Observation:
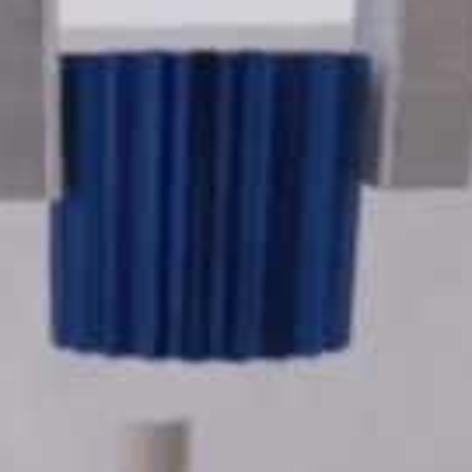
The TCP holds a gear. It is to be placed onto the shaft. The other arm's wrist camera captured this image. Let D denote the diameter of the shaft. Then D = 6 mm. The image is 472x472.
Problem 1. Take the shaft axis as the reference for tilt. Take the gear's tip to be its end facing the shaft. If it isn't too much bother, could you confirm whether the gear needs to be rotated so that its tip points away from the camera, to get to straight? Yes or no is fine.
Yes
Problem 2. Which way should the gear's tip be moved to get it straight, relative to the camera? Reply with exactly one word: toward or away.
away
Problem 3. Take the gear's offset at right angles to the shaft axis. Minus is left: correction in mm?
-3.3 mm
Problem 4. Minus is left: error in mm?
3.3 mm
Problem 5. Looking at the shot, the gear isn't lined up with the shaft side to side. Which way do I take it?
Left
